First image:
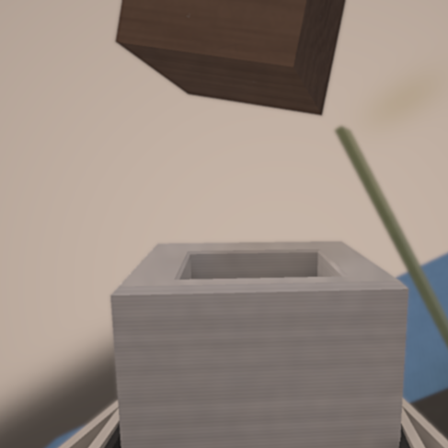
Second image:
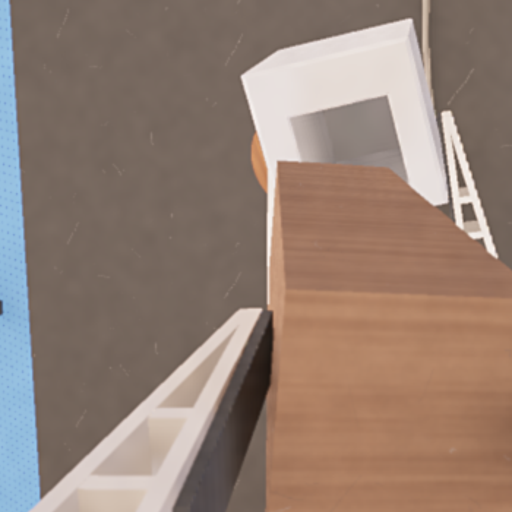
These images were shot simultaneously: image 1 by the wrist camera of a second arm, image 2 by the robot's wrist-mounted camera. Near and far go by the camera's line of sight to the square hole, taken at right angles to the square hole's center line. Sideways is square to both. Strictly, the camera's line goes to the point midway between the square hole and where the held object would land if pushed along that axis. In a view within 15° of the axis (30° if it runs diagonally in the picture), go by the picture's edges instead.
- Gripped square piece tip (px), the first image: [231, 83]
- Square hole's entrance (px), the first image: [258, 262]
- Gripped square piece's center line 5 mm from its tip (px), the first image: [236, 52]
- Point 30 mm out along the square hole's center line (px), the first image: [256, 98]
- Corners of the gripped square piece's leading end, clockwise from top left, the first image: [114, 41], [293, 66], [322, 115], [188, 94]
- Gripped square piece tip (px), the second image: [328, 218]
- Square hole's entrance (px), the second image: [350, 154]
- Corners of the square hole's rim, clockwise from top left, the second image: [288, 118], [387, 94], [411, 190], [315, 212]
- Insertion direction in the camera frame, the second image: [0.00, -0.22, 0.97]
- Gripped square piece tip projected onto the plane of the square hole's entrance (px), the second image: [341, 183]
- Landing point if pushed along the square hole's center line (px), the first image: [234, 270]

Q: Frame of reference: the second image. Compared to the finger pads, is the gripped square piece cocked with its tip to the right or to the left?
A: Left

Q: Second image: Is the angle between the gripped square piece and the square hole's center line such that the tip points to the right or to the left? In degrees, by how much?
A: 7 deg left

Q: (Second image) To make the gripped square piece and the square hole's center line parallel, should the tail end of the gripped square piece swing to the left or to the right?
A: Left

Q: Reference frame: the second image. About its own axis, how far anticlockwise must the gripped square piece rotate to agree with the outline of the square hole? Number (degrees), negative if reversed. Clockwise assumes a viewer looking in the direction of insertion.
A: 19

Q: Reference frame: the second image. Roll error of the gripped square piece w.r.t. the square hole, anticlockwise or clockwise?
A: Clockwise

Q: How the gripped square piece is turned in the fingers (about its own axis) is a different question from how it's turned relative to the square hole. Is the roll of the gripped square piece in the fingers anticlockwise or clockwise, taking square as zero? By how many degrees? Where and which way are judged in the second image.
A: 5 deg clockwise

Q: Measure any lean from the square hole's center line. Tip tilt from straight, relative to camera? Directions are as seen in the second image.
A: 11° away from the camera.

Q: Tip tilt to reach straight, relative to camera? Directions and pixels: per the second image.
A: 11° toward the camera.

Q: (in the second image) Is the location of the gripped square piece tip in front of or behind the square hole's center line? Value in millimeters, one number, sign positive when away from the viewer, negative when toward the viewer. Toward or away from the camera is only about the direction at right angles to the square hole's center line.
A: 9

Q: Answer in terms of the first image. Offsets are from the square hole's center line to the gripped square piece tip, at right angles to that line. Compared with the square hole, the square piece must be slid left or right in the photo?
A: Right

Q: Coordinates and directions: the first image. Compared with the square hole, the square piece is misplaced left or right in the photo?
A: Left
